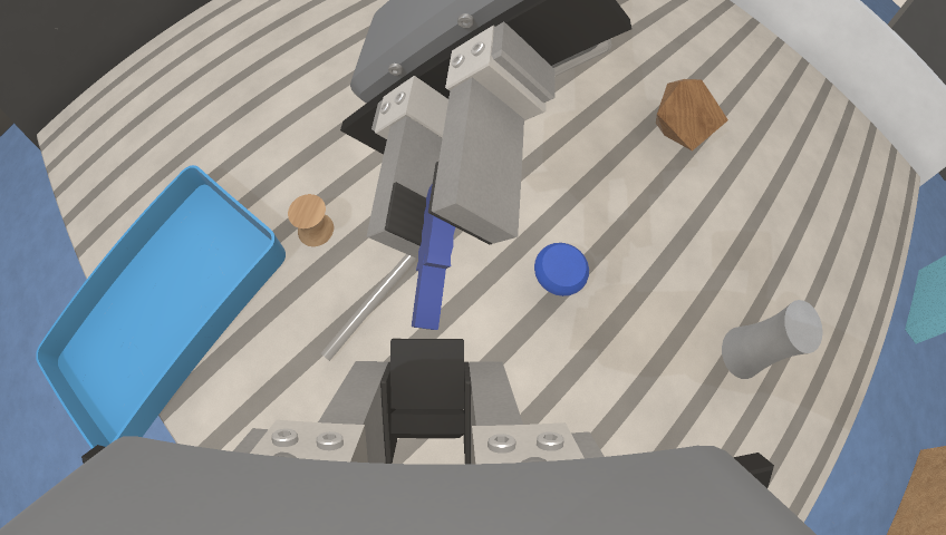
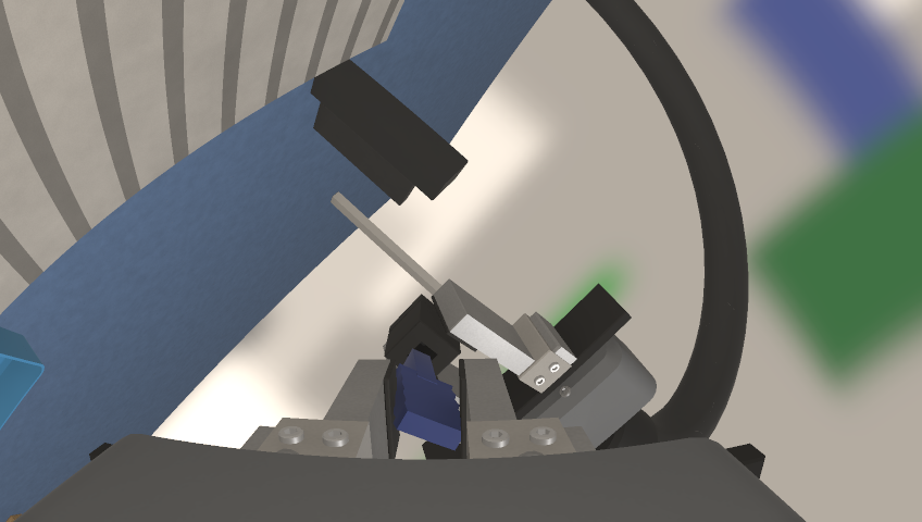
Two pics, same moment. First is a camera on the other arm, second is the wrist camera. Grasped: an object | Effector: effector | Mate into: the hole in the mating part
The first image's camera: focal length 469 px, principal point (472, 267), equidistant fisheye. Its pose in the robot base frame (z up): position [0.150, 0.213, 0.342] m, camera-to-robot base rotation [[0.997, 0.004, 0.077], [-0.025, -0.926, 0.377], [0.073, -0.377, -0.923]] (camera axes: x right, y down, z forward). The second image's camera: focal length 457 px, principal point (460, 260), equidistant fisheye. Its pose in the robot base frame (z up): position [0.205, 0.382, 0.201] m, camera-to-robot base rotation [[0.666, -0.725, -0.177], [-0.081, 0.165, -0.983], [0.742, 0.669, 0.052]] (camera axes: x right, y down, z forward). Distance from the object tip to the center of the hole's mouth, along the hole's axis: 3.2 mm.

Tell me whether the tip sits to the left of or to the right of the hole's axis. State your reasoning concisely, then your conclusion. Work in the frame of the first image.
Tip at (424, 328), hole at (428, 340)
Gap along the axis ≈ 3.2 mm
Pushed straight in, it lands at (424, 340)
Its miss has a component of 4.3 px to the left
Scale that way ≈ 3.72 px/mm
Offset = 4.3 / 3.72 = 1.2 mm
Answer: Left

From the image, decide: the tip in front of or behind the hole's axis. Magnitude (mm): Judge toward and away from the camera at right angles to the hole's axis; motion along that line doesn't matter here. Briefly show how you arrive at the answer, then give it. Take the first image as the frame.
The first image: tip at (424, 328), hole at (428, 340)
The second image: tip at (416, 360), hole at (422, 355)
Let g be the gap along the axis, d the offset away from the first image's camera, and s the offset to the right in the first image
s ≈ -1.2 mm
In the first image it looks 3.1 mm out along the axis: 1.0 g - 0.04 d = 3.1
In the second image it looks -1.8 mm across the axis (right is positive): -0.8 d + 0.6 s = -1.8
Solving: g = 3.2 mm, d = 1.4 mm
Answer: Behind, 1.4 mm

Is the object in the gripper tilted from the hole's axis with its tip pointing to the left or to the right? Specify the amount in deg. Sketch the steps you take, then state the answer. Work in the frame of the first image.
Tip at (424, 328)
20 mm back along its center line: (433, 256)
If it were straight, that would be at (424, 256)
The difference has a component of 9.1 px to the right
At about 3.61 px/mm, that's 9.1 / 3.61 = 2.5 mm
Its tail end leans asin(2.5 / 20) = 7° that way, so its tip points to the left
Answer: Left, 7°

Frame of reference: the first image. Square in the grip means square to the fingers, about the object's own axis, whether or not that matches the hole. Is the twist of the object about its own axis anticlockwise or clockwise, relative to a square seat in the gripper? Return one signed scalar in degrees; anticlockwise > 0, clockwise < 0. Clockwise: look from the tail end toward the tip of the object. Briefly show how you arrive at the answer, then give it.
Across its tip, its midline runs from (412, 327) to (435, 330)
Square in the fingers, that would run from (415, 327) to (433, 329)
So it's rolled about 30° clockwise
Answer: -30

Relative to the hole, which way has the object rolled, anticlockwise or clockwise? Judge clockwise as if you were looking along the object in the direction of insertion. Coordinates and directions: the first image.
Anticlockwise

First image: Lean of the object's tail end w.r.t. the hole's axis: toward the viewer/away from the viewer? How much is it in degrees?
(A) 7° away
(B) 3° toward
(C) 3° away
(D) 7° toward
B

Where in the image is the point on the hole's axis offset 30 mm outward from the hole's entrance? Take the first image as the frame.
(429, 231)

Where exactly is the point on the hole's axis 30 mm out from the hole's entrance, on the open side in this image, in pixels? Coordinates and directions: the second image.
(420, 407)

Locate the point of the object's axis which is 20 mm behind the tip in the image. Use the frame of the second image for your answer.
(422, 389)

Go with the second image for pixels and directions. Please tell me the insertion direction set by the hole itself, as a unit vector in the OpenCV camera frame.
[-0.06, -0.29, 0.96]

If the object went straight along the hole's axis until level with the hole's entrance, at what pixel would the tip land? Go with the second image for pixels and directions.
(416, 355)

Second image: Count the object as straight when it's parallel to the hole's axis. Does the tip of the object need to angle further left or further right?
Further right

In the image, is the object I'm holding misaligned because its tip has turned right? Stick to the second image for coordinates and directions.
No
